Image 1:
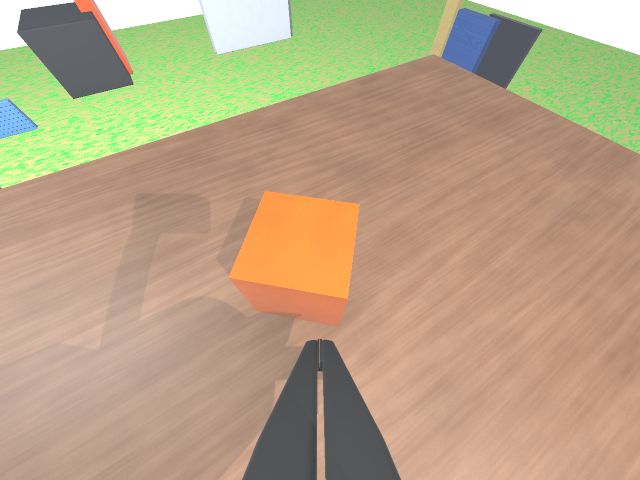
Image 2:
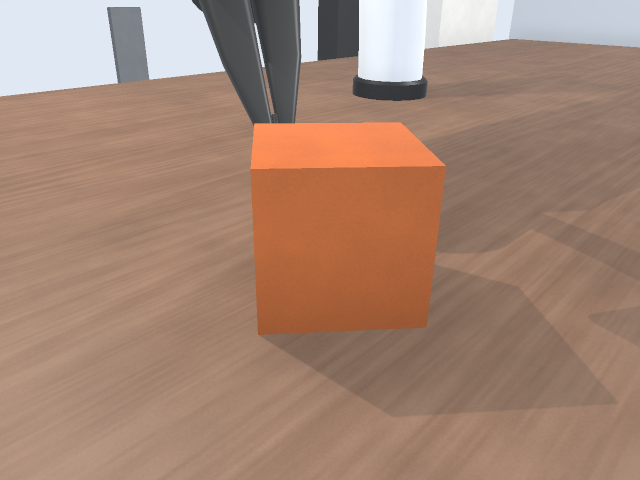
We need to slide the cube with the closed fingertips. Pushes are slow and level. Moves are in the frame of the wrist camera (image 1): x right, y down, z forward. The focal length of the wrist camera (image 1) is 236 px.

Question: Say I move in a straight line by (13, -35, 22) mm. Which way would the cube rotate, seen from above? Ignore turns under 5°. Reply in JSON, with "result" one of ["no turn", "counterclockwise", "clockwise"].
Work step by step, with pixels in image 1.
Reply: The push goes from (319, 343) to (341, 268).
In image 1, it goes mostly up.
The center of mass is at (303, 261). Projected to the push's height, it's at (302, 249).
The push's line passes right of the center of mass.
Pushing up, right of the center of mass, turns it counterclockwise.
Answer: {"result": "counterclockwise"}

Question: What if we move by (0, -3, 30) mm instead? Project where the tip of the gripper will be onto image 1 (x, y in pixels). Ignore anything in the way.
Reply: (319, 317)

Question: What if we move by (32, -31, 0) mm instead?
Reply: (383, 280)

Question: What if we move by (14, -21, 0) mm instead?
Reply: (347, 301)

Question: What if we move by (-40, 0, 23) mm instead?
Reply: (253, 326)
